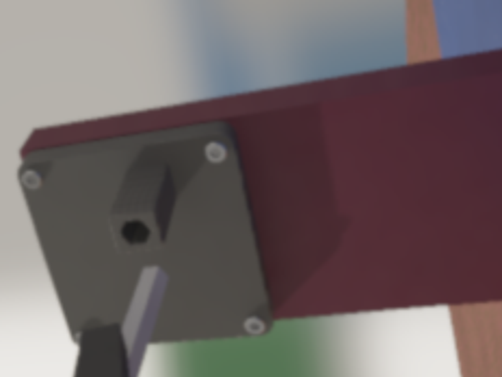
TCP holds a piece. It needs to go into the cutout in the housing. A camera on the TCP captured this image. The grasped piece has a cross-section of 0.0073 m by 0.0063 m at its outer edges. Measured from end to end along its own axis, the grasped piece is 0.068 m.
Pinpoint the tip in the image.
[153, 278]
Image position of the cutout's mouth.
[135, 232]
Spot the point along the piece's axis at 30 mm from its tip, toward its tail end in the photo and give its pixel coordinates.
[132, 343]
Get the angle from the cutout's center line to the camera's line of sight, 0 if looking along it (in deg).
32 degrees
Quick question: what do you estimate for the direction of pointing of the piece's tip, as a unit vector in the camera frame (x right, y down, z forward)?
[0.24, -0.35, 0.90]
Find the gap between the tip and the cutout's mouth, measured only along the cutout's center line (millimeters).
24 mm
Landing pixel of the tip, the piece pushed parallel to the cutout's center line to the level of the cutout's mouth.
[167, 229]
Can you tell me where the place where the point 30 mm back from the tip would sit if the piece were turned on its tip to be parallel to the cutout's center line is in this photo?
[133, 356]
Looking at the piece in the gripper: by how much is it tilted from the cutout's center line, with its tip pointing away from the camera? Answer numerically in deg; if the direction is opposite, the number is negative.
6
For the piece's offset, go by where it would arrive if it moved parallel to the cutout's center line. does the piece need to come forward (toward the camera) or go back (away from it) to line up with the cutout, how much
back, 4 mm
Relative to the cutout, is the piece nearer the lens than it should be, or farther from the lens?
Nearer
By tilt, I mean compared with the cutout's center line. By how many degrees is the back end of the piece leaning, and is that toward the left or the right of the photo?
2°, toward the left.
